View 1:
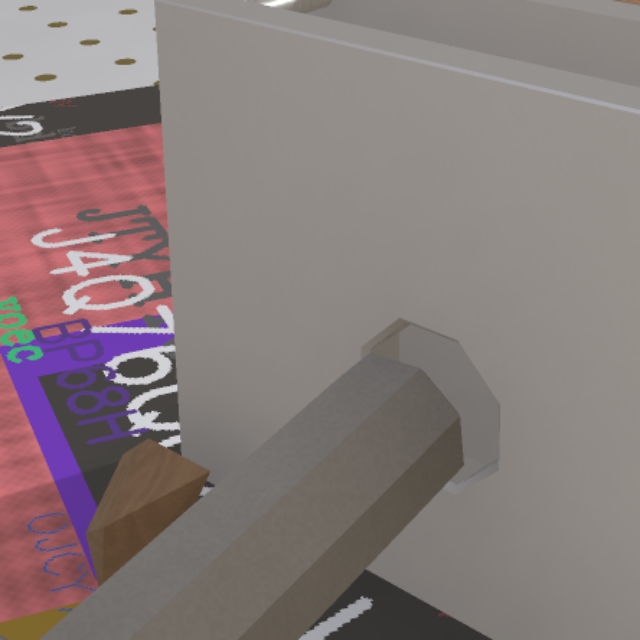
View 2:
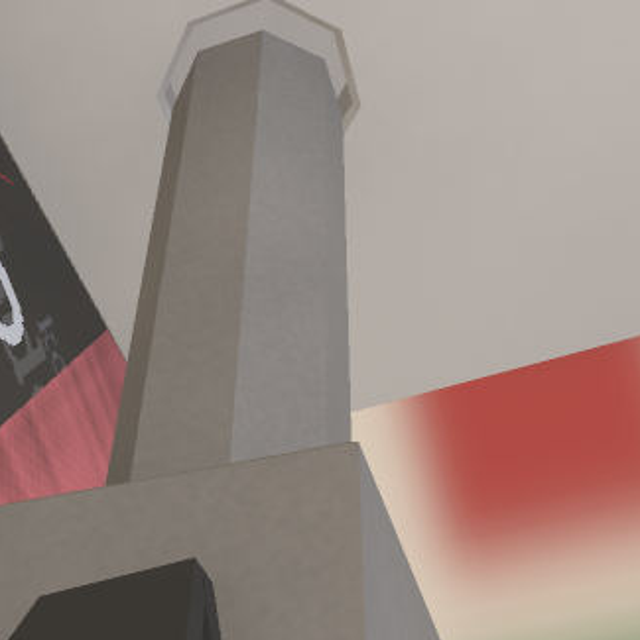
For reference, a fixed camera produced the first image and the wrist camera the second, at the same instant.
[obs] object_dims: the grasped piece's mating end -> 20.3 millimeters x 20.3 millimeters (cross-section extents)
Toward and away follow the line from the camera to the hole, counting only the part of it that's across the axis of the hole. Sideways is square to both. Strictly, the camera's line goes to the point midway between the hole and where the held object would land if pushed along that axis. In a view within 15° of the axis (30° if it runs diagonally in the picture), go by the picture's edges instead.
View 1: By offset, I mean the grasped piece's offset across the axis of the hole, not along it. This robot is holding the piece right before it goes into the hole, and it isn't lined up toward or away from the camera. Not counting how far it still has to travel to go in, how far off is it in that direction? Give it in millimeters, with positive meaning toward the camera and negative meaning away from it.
-0.7 mm
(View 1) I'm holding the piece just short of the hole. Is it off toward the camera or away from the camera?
It's off away from the camera.
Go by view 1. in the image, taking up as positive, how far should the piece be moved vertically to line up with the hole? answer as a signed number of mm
-0.6 mm
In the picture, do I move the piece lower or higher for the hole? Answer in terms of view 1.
Move it lower in the picture.
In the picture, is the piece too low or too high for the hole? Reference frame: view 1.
It's too high in the picture.
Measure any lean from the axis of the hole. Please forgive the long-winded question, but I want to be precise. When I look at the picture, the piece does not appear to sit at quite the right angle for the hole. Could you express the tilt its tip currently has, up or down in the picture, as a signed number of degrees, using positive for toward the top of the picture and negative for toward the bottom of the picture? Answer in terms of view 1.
+8°
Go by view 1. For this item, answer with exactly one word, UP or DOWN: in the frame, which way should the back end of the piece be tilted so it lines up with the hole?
UP
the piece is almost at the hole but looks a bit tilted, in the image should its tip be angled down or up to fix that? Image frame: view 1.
its tip should be angled down.
